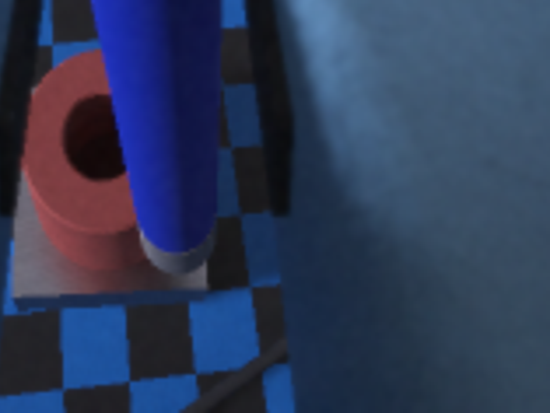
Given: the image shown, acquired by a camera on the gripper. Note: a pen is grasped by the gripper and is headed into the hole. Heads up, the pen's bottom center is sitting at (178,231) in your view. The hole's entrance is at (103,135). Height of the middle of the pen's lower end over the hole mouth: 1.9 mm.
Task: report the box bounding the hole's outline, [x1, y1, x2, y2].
[64, 93, 143, 179]
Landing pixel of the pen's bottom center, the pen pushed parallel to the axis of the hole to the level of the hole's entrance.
(178,234)
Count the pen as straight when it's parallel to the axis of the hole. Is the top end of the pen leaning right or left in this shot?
Left.
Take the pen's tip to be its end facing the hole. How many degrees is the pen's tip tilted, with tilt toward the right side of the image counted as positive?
2.6°
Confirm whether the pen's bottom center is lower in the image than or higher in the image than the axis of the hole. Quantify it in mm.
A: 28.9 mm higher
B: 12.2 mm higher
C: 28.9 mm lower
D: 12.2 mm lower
D
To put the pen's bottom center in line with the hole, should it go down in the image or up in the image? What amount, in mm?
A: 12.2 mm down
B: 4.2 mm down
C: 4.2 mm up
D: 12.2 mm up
D
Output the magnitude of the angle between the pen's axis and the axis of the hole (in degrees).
2.6°
